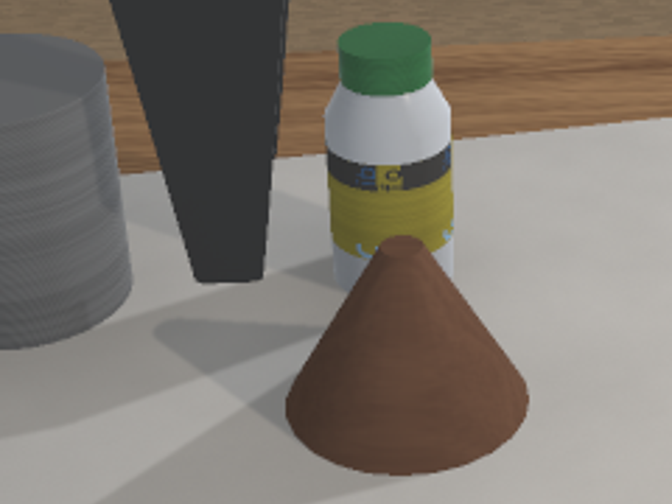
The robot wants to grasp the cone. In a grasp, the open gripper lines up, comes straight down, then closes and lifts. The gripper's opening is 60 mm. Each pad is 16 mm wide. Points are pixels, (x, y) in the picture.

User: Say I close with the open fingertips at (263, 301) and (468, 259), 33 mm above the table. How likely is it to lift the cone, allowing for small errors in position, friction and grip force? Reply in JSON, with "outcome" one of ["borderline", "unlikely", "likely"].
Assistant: {"outcome": "borderline"}
